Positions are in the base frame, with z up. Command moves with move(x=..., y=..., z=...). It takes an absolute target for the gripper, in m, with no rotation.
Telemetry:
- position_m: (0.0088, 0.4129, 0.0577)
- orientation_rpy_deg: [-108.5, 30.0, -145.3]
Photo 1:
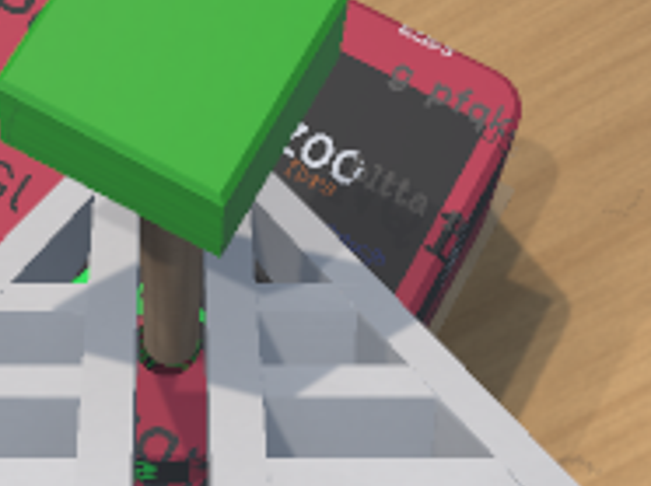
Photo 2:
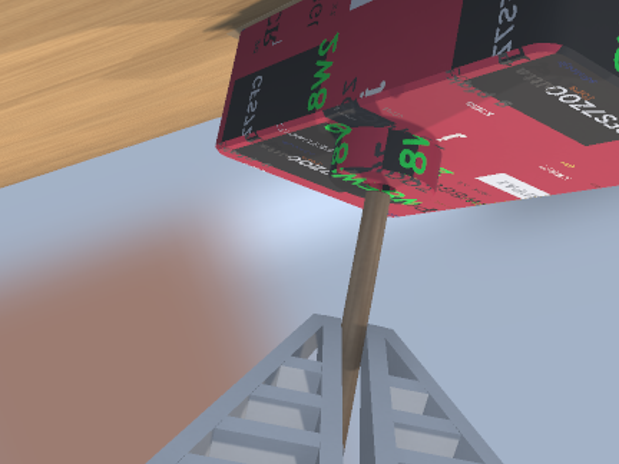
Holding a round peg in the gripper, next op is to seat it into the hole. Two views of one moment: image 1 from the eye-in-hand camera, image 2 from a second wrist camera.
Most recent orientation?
[-108.5, 30.0, -145.3]
